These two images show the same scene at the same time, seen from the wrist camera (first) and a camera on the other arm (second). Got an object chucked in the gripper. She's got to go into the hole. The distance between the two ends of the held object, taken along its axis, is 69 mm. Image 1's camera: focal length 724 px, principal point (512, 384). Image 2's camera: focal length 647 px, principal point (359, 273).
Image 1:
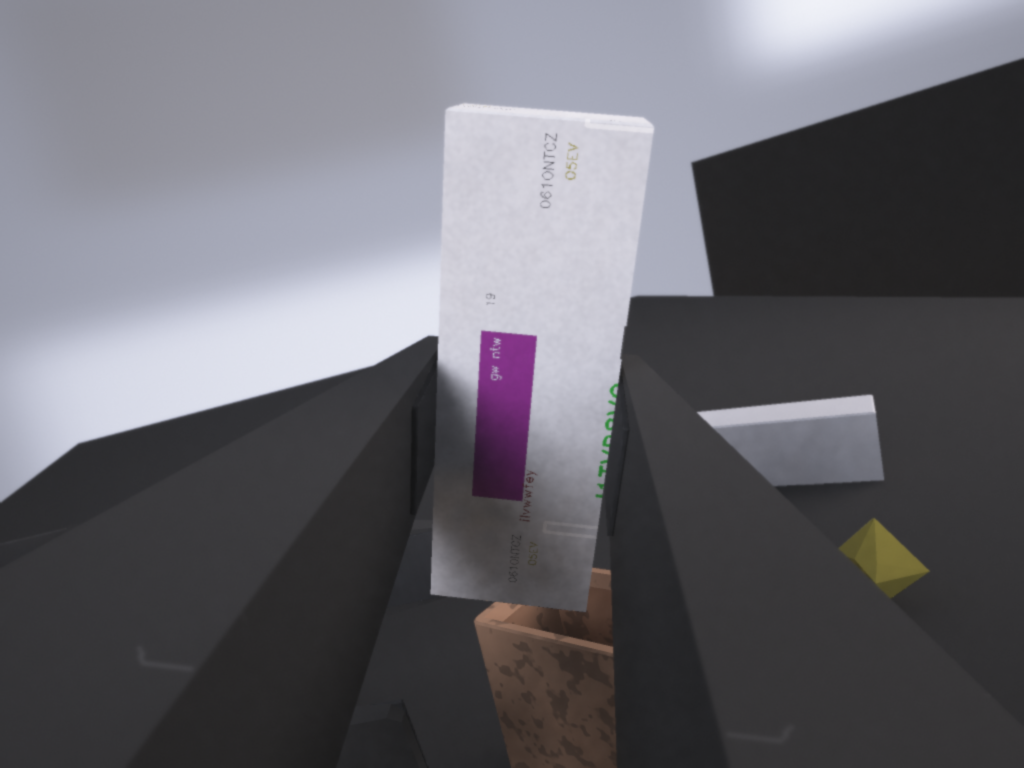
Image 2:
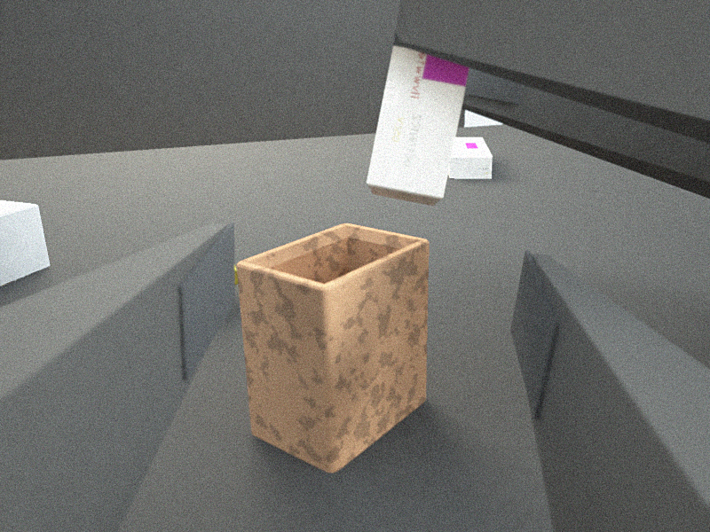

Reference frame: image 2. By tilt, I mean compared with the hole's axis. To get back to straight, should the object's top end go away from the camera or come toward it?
Toward
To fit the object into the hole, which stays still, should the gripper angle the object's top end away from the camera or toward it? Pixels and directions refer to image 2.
Angle the top end 17 degrees toward the camera.
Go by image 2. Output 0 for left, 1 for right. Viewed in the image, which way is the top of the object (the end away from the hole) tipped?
1
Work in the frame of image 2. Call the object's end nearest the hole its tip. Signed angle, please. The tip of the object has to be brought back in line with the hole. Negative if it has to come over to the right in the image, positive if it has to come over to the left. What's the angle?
-12°
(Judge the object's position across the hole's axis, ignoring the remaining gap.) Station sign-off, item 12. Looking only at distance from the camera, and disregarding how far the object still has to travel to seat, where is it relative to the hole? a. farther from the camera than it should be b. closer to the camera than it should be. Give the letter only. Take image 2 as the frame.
b
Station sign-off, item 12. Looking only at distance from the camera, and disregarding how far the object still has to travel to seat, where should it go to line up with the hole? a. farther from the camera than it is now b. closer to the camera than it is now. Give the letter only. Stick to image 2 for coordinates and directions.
a
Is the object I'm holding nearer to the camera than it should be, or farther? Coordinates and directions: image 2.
It's nearer than it should be.
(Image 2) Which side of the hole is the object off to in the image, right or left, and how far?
Right, 13 mm
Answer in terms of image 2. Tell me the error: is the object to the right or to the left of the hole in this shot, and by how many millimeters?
To the right, 13 millimeters
